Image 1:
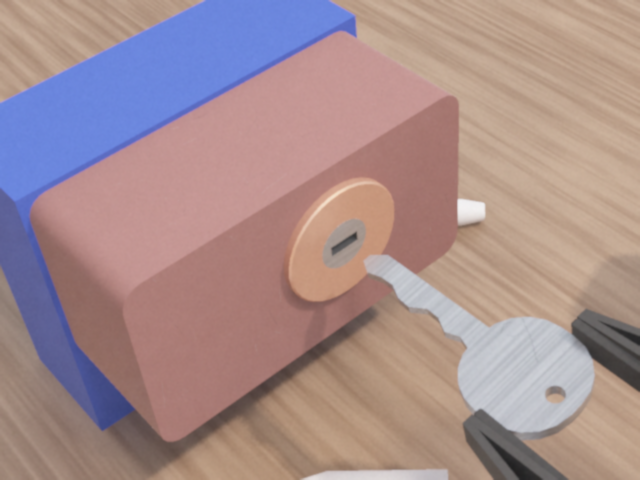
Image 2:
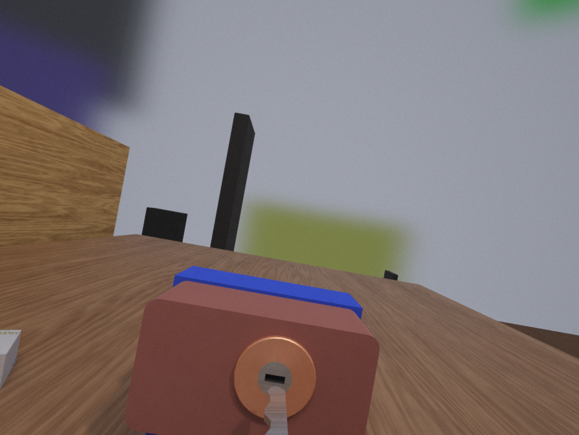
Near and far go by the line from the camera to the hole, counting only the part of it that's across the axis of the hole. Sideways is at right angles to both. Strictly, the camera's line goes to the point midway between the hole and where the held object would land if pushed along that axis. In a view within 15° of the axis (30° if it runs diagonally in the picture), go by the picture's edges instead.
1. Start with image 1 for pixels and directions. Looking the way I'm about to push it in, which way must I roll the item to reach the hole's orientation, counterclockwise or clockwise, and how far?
Clockwise, 9°.

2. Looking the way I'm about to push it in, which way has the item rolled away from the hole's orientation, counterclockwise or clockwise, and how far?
Counterclockwise, 9°.

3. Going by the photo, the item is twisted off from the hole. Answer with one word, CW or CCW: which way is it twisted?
CCW
